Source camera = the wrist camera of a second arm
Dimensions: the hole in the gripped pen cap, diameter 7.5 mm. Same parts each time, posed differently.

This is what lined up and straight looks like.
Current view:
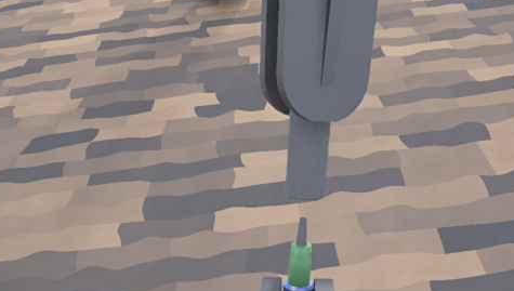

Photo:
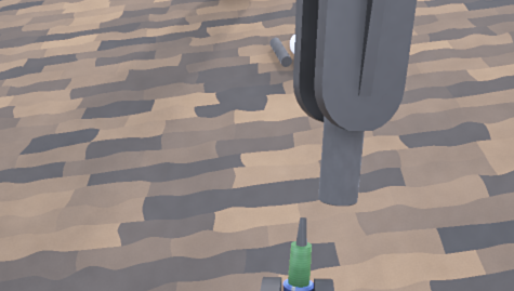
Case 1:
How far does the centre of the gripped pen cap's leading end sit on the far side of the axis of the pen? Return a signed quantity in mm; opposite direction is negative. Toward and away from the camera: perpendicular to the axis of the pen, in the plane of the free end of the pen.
3
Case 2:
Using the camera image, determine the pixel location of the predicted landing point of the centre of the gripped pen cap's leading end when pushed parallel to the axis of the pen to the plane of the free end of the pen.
[336, 218]
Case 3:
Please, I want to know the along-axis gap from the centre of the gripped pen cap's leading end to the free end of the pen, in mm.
5 mm

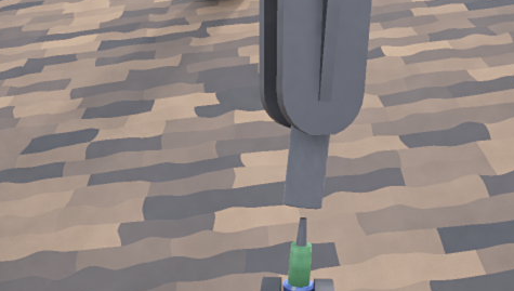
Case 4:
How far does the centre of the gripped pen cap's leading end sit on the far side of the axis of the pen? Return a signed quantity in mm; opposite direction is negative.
1
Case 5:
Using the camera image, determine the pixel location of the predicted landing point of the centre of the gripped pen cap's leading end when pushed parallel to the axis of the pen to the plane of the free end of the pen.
[301, 216]
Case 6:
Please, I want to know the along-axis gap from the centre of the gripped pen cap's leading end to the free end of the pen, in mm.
3 mm

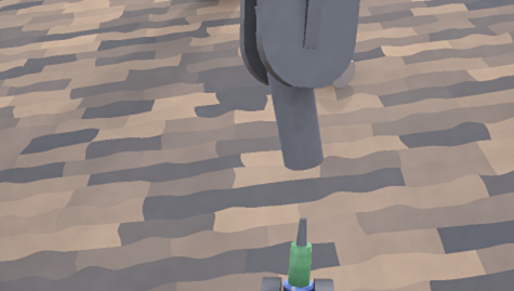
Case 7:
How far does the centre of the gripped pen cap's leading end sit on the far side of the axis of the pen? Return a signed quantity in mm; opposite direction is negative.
2
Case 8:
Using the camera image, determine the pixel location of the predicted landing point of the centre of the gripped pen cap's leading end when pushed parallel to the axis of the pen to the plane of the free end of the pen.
[300, 216]
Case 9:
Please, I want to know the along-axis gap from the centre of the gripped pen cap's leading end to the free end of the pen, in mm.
15 mm

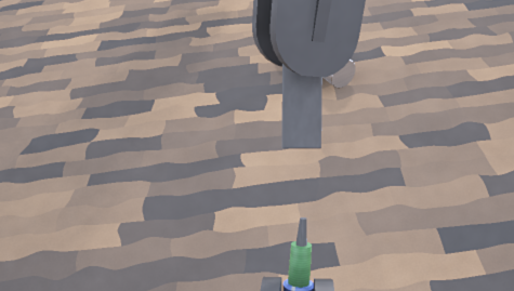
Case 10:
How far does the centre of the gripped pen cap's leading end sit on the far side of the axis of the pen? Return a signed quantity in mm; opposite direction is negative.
4
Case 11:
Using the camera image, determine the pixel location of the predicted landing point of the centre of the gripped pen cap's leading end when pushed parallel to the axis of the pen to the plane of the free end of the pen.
[297, 213]
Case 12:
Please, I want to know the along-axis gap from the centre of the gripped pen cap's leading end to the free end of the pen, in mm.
18 mm

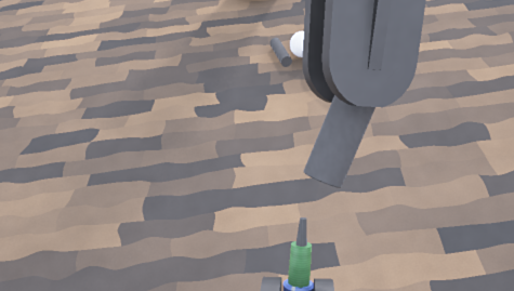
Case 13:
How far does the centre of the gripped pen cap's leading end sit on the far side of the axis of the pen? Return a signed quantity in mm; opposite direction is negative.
-2
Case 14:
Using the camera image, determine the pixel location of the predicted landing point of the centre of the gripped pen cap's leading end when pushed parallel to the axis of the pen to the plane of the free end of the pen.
[318, 222]
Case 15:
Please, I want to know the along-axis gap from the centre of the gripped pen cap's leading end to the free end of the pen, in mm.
11 mm

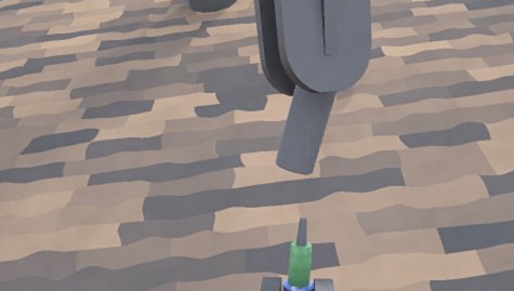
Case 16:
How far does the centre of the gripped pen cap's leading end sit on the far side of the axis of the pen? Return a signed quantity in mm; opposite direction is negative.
4
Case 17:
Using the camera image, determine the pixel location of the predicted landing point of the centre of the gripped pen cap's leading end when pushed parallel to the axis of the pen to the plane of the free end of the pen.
[290, 213]
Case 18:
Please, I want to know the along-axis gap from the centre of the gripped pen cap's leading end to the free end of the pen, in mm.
12 mm

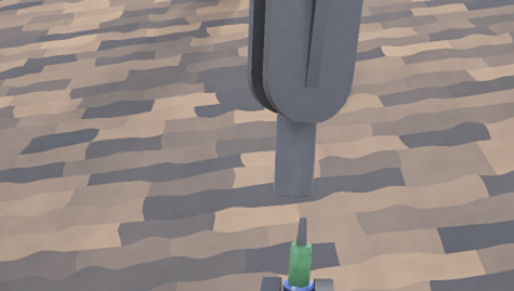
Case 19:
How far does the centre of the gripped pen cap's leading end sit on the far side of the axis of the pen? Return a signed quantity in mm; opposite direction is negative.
2
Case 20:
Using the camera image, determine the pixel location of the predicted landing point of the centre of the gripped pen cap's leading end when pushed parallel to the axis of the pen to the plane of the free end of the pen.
[291, 215]
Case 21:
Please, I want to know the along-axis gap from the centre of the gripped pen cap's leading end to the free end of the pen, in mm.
6 mm
